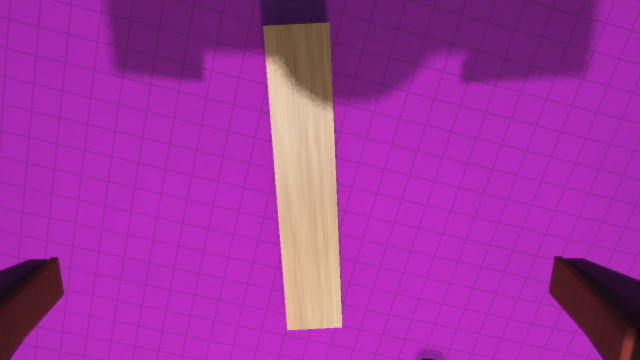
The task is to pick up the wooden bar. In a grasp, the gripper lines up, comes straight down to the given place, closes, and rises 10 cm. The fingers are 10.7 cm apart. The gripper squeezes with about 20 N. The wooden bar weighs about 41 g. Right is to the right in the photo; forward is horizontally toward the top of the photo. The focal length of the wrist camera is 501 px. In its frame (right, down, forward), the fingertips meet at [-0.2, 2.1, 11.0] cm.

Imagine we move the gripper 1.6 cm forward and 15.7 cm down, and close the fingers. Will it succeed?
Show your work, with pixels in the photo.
Open fingertips: [202, 97] and [412, 98]
Their height above the table: 0.5 cm
Way in: clear.
The fingers overlap it by 0.9 cm from their tips.
Width at the pads: 3.1 cm
Once gripped, the pads press on it head-on.
Weight: about 41 g
Center of mass: [306, 187], 4.8 cm horizontally from the middle of where it's gripped
The pads can hold that.
Answer: Yes.
